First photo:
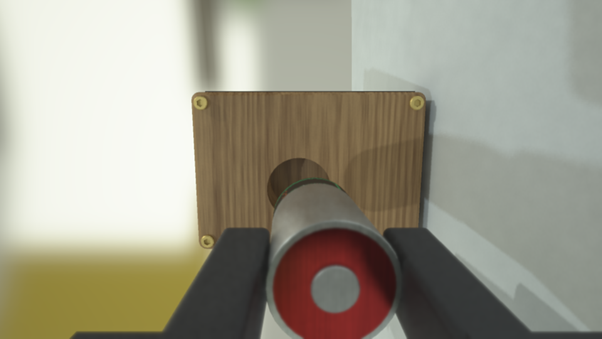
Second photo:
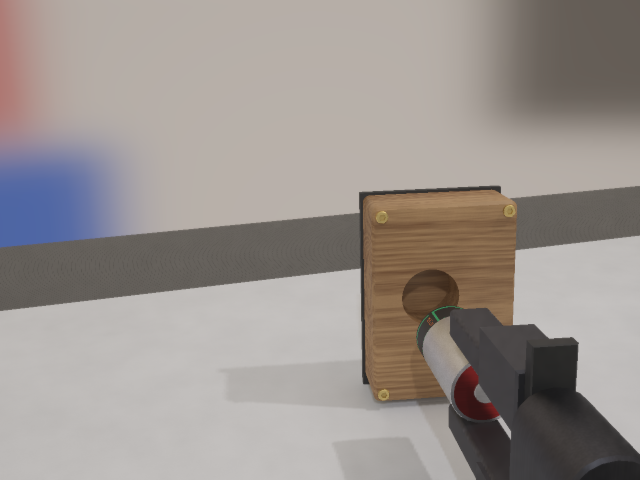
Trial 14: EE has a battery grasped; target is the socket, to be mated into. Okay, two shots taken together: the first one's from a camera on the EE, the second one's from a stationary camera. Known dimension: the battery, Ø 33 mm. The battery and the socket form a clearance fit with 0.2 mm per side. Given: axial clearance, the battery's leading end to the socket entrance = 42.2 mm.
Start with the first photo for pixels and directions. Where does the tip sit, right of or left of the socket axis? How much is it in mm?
Right, 6.2 mm
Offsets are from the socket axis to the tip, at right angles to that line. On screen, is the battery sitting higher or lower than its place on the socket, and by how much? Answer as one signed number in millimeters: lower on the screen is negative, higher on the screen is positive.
-1.4 mm
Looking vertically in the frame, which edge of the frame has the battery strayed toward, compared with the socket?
The bottom edge
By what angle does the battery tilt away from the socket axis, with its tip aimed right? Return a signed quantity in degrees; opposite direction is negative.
-3
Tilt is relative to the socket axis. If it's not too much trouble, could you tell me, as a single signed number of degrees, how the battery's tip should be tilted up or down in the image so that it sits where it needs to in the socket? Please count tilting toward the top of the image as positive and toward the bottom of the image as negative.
+2°
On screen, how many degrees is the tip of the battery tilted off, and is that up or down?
2°, down
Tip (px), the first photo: (313, 217)
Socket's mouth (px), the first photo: (299, 189)
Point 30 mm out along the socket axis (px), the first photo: (298, 205)
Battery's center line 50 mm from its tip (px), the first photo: (329, 268)
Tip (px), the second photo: (446, 334)
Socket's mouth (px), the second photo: (430, 297)
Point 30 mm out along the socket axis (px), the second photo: (443, 315)
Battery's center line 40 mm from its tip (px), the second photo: (471, 369)
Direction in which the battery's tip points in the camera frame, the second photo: [-0.13, -0.29, 0.95]
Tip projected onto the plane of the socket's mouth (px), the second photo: (428, 307)
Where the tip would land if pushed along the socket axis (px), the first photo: (311, 192)
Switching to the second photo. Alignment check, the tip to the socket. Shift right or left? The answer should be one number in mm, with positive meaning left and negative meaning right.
-1.2
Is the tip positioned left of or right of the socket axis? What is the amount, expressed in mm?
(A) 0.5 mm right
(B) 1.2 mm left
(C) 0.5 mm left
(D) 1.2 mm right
B
